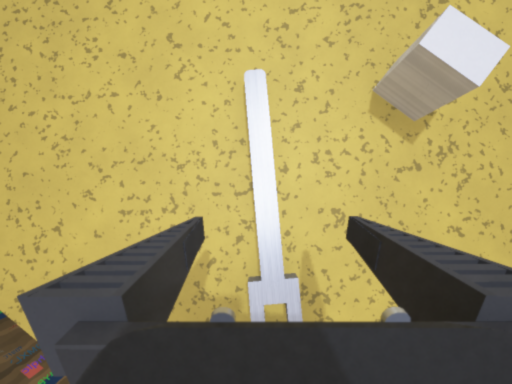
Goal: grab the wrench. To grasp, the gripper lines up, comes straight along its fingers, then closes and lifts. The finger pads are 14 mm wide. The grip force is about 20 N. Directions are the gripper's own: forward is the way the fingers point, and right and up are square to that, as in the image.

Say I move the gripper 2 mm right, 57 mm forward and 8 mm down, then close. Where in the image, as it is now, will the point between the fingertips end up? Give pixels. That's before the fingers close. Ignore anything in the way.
[271, 205]

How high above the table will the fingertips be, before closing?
7 mm

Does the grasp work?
Yes
